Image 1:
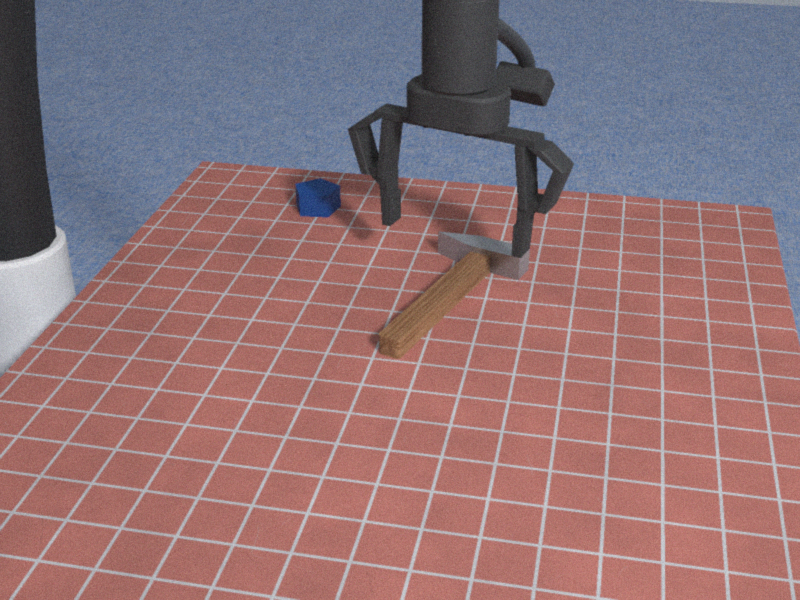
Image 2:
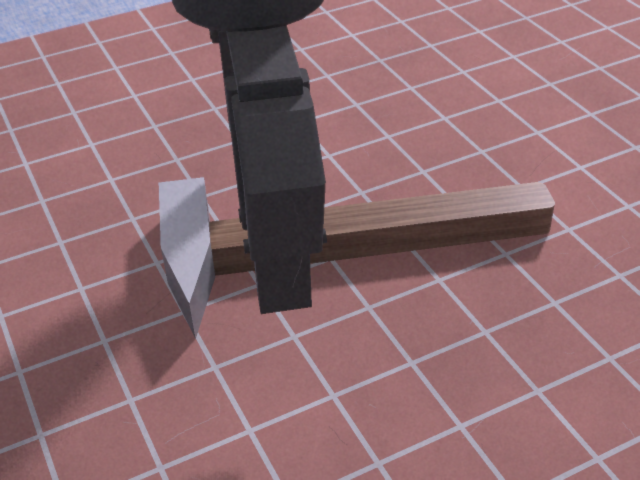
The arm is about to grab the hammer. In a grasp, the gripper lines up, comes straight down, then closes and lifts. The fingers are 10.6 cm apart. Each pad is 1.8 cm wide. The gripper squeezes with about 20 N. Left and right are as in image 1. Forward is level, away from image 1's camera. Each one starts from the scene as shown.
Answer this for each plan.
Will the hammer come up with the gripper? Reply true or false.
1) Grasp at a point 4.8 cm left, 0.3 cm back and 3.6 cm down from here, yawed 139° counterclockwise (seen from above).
false
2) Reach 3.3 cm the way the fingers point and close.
true
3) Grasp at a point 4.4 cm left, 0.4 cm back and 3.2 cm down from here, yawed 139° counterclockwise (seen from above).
false
